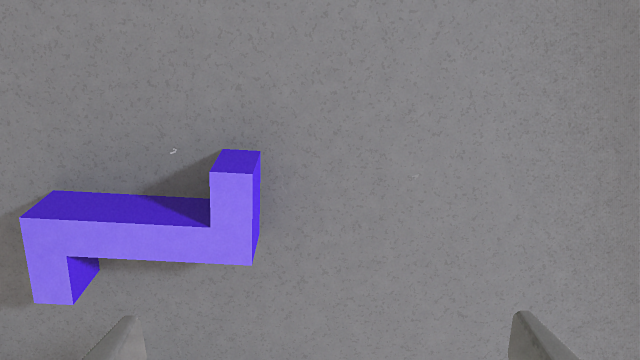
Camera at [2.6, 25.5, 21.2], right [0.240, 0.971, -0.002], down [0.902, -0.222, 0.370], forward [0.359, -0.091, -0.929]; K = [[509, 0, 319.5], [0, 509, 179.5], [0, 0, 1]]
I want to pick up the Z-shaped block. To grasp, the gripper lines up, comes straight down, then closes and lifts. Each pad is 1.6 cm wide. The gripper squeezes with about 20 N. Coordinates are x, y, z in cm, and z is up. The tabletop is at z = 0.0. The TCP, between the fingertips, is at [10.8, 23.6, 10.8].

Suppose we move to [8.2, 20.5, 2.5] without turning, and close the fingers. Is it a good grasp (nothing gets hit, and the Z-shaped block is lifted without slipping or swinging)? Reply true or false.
true

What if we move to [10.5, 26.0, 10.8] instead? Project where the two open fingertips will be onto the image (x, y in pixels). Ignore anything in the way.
[230, 312] and [606, 307]

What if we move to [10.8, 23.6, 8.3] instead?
[170, 284] and [481, 280]

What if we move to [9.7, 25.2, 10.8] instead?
[189, 292] and [571, 287]
